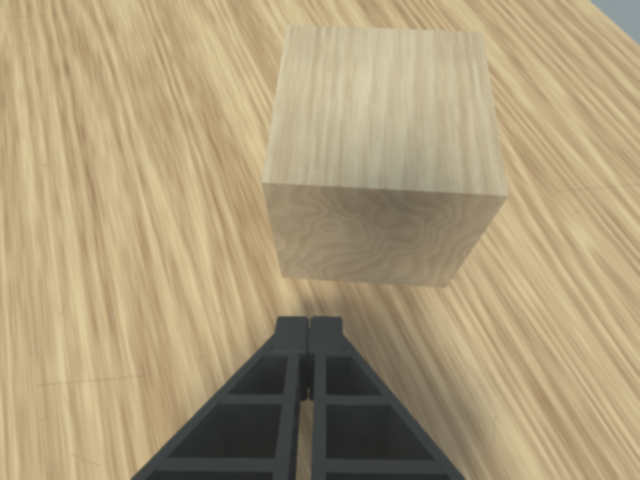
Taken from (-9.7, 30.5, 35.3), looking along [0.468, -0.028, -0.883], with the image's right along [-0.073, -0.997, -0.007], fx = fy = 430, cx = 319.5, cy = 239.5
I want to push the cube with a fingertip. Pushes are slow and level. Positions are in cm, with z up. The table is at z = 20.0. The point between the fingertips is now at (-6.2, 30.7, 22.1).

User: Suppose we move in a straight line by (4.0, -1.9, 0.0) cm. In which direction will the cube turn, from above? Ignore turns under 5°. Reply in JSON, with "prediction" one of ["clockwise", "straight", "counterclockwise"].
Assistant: {"prediction": "straight"}

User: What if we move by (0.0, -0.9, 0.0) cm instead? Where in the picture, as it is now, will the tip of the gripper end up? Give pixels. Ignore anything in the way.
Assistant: (339, 337)

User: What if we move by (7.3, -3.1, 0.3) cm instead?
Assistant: (376, 143)

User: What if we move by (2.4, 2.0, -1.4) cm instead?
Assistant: (250, 288)

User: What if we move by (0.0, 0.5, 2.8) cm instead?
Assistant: (287, 312)

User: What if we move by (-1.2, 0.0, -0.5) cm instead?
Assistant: (312, 384)

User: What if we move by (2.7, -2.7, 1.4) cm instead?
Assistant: (390, 234)
